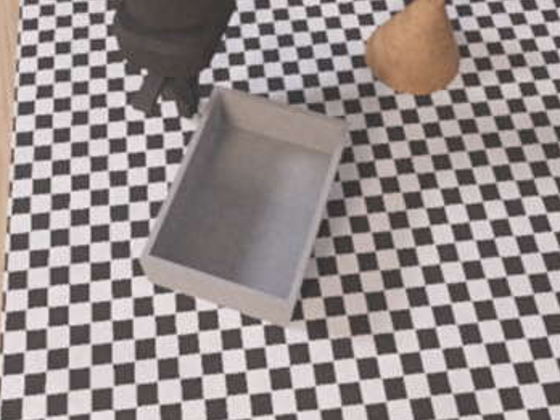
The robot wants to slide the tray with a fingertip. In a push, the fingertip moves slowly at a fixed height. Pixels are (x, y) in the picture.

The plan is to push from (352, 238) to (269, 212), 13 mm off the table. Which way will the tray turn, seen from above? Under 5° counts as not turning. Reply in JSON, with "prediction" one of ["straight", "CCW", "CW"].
{"prediction": "straight"}
